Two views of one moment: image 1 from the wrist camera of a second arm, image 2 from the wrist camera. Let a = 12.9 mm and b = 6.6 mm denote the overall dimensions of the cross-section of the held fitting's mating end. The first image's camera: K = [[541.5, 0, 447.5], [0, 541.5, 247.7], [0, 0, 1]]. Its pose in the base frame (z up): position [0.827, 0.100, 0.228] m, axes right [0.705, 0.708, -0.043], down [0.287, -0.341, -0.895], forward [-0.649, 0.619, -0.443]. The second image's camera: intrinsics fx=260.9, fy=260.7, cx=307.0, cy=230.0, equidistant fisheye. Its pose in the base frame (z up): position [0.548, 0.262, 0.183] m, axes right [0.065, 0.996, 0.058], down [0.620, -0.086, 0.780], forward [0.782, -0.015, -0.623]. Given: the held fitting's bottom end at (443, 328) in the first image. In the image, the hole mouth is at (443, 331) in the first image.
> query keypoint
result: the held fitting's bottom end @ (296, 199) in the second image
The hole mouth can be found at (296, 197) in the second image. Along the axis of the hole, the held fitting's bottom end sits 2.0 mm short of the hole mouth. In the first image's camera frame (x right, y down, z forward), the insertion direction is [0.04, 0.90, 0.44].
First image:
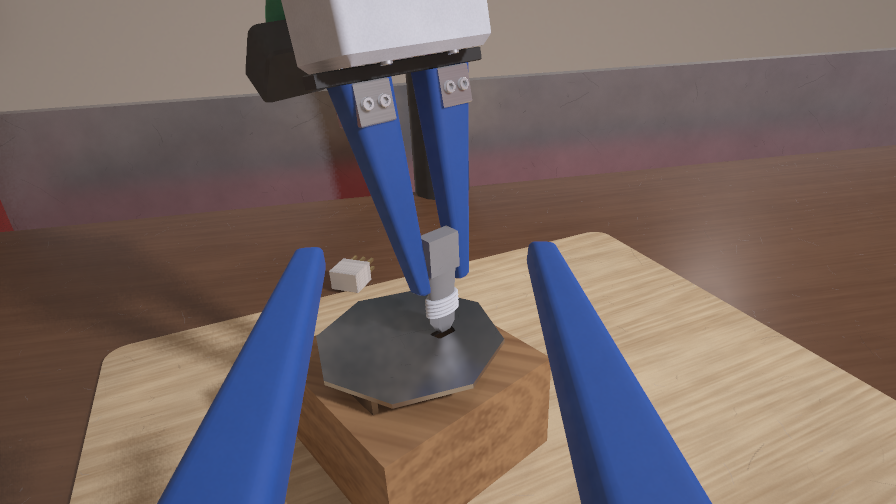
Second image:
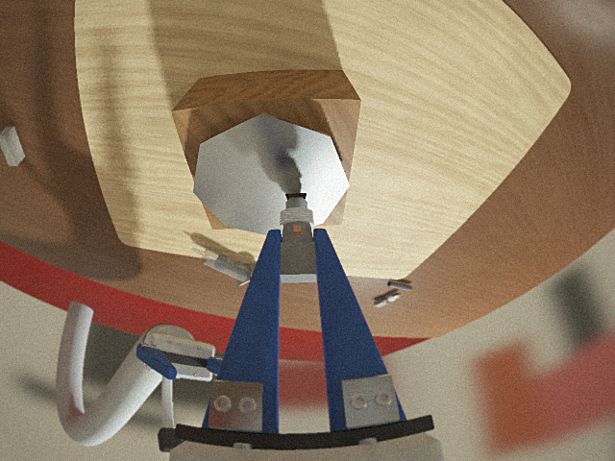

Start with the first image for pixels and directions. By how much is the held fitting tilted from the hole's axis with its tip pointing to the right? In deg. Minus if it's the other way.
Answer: 0.2
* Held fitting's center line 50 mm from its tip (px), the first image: (438, 240)
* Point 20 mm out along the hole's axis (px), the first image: (441, 298)
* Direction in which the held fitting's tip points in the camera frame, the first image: [0.05, 0.89, 0.46]
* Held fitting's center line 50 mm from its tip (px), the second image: (298, 272)
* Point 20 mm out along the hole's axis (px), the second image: (297, 221)
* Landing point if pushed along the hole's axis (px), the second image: (296, 197)
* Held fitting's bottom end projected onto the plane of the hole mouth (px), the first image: (443, 331)
